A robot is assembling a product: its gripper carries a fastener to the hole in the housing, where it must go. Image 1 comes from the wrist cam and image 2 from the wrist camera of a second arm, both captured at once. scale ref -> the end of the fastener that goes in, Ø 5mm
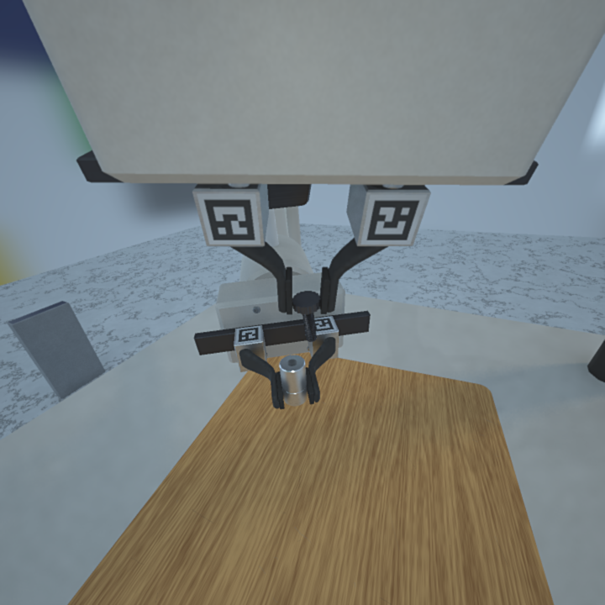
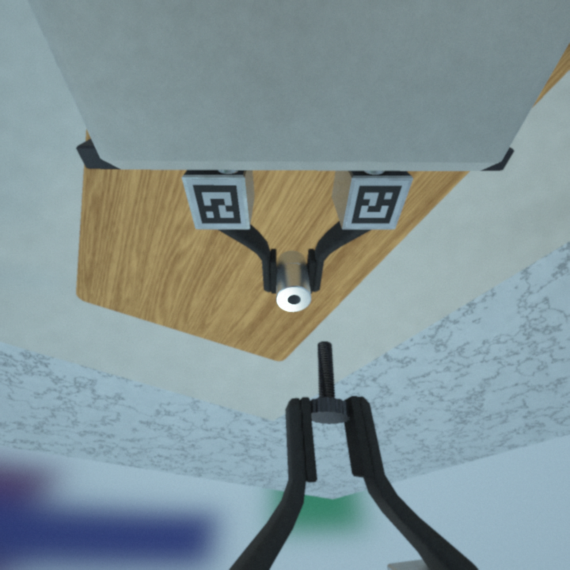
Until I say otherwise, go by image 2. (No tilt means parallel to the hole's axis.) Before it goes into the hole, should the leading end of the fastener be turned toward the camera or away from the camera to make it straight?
away
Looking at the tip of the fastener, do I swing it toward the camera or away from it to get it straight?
Away
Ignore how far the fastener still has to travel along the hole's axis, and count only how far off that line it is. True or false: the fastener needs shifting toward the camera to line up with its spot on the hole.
True
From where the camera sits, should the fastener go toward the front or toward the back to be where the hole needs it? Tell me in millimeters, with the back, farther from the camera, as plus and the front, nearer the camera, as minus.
-6.3 mm
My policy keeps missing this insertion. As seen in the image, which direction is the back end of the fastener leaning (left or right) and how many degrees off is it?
Left, 6 degrees
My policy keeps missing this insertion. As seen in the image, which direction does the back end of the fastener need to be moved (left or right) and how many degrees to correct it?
Right, 6 degrees
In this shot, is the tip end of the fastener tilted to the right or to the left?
It's tilted to the right.
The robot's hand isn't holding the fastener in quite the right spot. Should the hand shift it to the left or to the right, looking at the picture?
It should shift it to the left.
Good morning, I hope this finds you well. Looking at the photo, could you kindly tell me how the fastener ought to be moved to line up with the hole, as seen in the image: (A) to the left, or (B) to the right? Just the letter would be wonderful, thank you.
A
